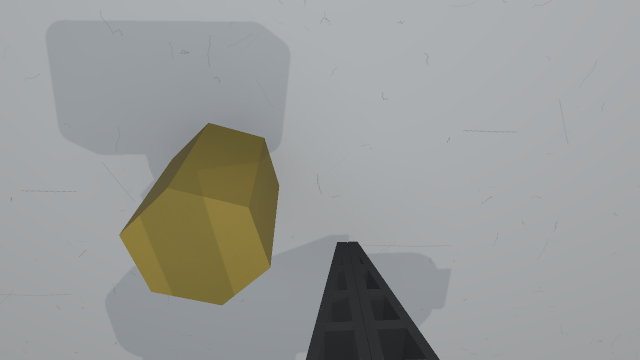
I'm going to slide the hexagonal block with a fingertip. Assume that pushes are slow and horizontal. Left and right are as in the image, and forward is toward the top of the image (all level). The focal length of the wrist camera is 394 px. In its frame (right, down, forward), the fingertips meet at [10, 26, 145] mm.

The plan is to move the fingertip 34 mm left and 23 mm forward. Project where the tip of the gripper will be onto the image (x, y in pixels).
[249, 198]

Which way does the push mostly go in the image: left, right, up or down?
left

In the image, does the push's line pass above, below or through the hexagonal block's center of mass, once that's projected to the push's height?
Through it

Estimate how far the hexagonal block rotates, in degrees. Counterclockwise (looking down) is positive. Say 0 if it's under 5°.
0
